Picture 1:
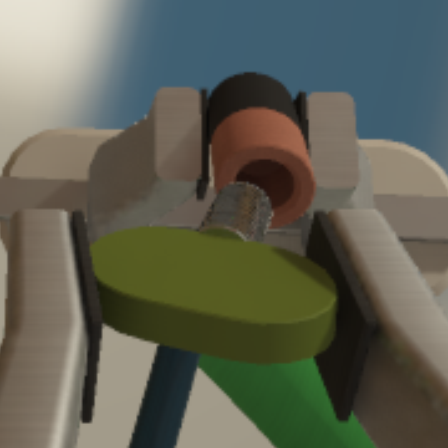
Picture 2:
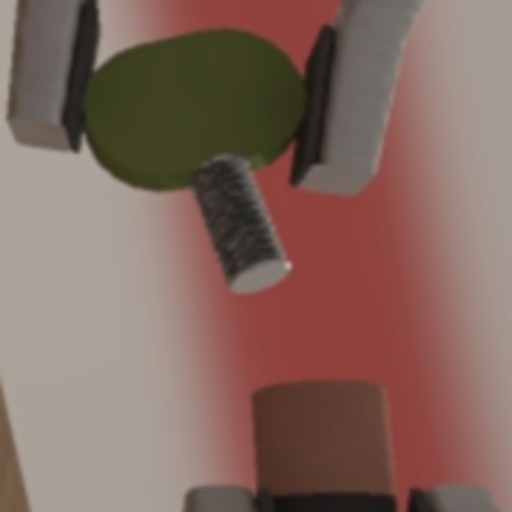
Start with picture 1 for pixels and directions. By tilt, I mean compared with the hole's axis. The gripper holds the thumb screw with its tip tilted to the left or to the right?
The tip is tilted to the right.
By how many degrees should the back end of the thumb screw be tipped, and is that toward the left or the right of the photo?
13°, toward the right.
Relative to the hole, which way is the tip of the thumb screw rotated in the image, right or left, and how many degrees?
Right, 13 degrees
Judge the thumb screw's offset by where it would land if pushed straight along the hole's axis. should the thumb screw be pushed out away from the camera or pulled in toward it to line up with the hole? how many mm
pushed out away from the camera, 7.7 mm
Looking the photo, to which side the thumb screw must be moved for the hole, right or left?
Right
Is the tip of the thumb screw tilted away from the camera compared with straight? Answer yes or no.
yes
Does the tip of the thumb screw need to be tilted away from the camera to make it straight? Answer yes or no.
no
